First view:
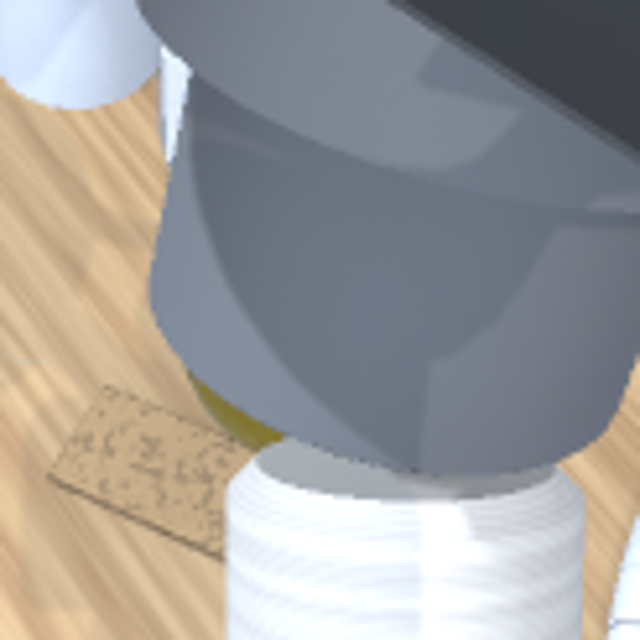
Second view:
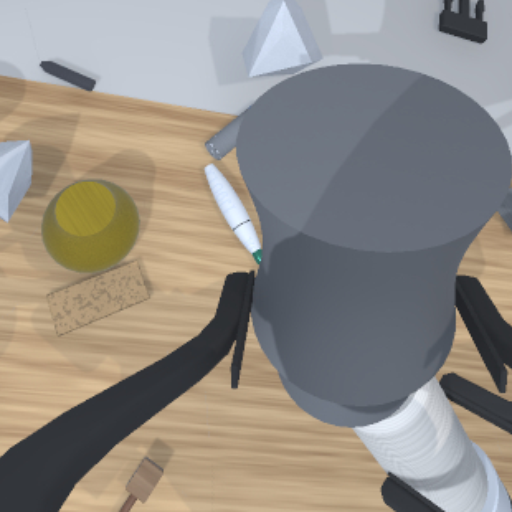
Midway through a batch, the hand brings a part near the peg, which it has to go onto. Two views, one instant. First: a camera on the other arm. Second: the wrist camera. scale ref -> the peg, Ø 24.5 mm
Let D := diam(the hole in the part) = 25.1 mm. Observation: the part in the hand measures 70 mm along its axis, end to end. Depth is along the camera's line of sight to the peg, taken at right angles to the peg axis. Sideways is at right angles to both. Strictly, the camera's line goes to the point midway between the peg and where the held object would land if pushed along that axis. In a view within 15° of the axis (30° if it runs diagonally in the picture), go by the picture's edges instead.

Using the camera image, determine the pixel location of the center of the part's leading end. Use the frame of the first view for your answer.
[385, 326]

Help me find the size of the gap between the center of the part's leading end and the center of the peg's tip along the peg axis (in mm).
8 mm

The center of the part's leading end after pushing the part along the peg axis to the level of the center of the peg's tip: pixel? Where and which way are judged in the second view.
[358, 370]

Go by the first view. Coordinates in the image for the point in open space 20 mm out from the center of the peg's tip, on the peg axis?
[409, 170]

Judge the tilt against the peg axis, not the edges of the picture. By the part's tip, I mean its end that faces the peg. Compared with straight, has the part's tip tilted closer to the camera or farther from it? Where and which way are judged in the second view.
Farther from the camera.

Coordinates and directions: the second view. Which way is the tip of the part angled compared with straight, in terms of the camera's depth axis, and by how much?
Away from the camera, 16.7°

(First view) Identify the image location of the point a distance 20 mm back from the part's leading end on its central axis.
[457, 74]

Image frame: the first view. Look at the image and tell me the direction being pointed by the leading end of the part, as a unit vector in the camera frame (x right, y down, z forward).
[-0.19, 0.84, 0.51]

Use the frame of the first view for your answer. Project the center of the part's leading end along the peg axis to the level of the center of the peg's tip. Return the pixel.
[383, 440]

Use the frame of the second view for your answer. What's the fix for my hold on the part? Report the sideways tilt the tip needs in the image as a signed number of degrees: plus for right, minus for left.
19.1°

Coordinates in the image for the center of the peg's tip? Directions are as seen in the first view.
[404, 461]

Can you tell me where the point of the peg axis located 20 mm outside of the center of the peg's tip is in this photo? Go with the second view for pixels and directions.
[348, 331]

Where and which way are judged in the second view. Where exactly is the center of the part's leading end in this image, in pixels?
[345, 352]

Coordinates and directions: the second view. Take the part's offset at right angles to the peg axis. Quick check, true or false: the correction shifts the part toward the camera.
True

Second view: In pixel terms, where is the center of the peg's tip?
[378, 377]

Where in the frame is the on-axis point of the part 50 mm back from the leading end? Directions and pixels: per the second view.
[362, 218]
